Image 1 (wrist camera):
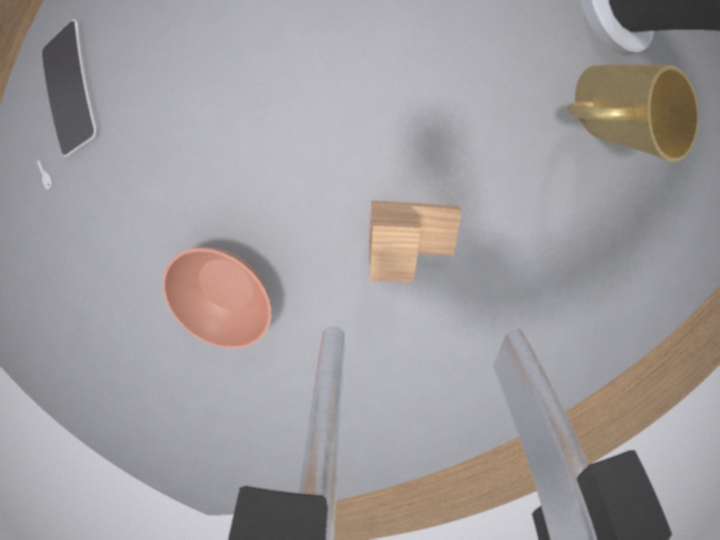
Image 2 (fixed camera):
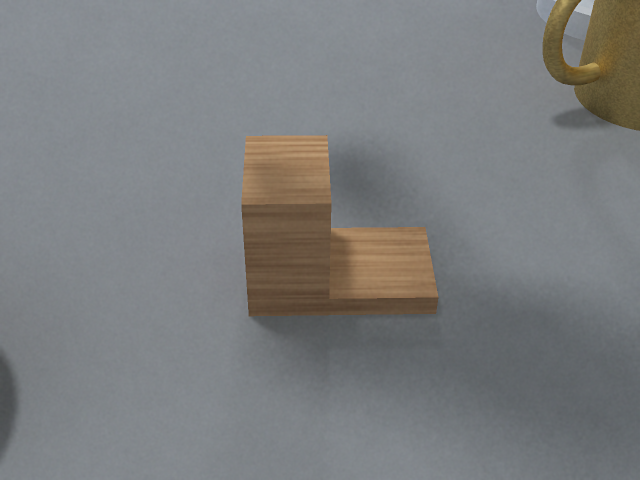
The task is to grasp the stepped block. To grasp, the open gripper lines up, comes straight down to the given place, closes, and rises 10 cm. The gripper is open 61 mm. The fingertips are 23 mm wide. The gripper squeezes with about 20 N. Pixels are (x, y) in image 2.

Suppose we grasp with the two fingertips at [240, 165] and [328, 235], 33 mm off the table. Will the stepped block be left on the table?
Yes
